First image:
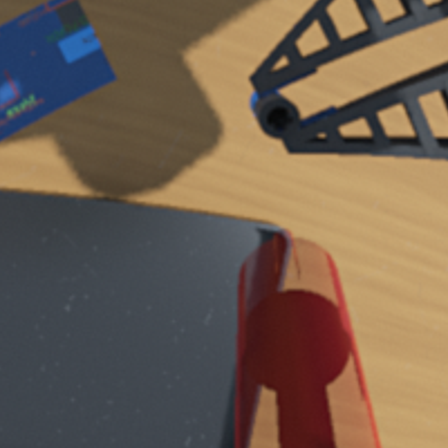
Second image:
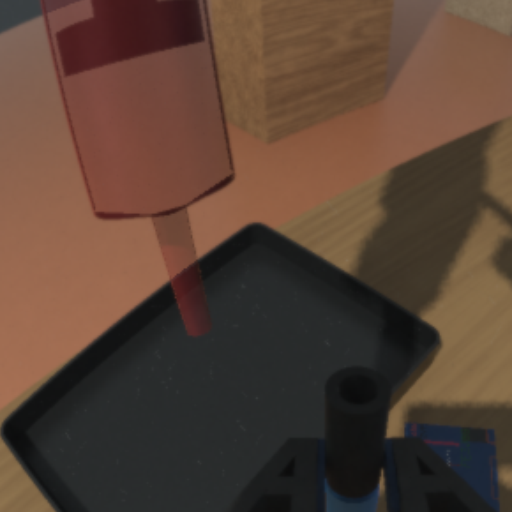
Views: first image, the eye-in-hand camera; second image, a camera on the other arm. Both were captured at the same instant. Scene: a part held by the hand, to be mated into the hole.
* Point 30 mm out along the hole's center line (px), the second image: (367, 196)
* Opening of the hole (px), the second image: (358, 389)
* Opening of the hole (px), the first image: (279, 119)
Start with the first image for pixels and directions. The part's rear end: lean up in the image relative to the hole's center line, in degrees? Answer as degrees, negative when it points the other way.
-7.2
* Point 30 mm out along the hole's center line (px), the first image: (294, 136)
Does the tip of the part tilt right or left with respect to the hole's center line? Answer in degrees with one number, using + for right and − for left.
2.8
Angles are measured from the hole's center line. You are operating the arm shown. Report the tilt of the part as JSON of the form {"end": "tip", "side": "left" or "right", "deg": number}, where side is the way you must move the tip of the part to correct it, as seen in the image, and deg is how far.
{"end": "tip", "side": "left", "deg": 2.8}
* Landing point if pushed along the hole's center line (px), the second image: (202, 339)
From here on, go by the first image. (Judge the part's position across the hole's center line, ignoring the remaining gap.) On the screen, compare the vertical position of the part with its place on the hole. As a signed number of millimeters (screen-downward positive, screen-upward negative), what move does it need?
-27.8 mm
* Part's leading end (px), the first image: (283, 236)
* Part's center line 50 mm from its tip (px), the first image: (297, 354)
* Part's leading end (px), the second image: (199, 328)
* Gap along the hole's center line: 2.3 mm
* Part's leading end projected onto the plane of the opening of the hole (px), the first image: (282, 233)
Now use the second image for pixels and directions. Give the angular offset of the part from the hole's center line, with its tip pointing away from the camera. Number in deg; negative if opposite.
-6.4
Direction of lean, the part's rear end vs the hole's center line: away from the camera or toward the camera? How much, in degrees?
Away, 6.4°
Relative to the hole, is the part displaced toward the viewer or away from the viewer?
Away from the viewer
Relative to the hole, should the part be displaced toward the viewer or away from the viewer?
Toward the viewer
